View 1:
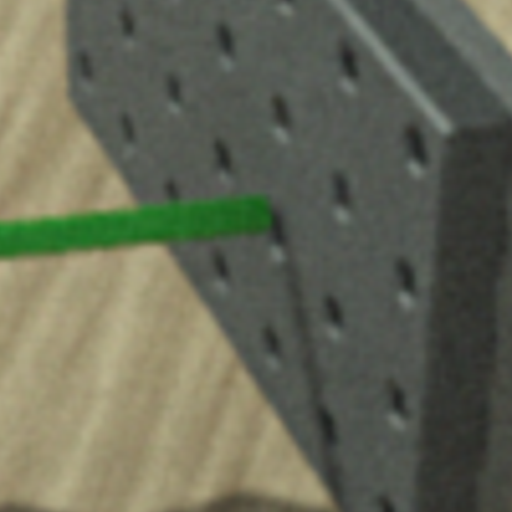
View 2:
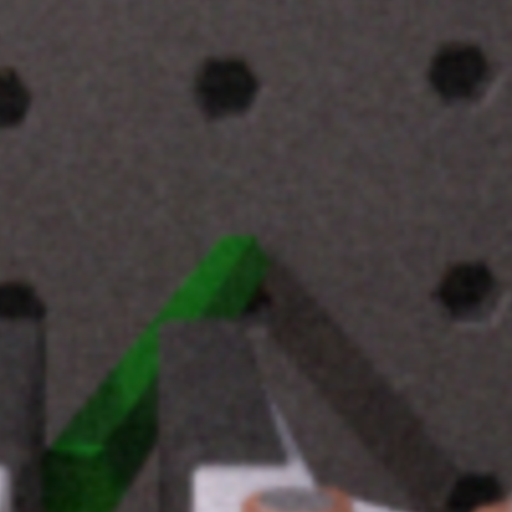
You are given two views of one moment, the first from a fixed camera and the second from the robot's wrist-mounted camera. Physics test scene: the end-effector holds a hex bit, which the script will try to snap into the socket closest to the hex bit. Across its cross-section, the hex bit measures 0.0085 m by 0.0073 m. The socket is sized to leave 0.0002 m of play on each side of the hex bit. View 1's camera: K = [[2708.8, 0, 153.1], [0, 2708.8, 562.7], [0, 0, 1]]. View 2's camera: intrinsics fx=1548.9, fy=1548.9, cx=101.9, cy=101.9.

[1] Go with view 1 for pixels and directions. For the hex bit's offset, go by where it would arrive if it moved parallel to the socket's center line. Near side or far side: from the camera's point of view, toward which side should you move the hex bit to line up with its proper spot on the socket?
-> Far side
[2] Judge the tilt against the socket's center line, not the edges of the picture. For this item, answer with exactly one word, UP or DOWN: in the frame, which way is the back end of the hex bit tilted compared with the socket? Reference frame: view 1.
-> UP
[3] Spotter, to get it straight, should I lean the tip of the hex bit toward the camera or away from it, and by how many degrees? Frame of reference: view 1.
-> Away from the camera, 7°
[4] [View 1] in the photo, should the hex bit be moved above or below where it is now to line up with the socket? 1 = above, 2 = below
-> 2
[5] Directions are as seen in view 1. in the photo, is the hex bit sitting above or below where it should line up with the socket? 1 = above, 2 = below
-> 1
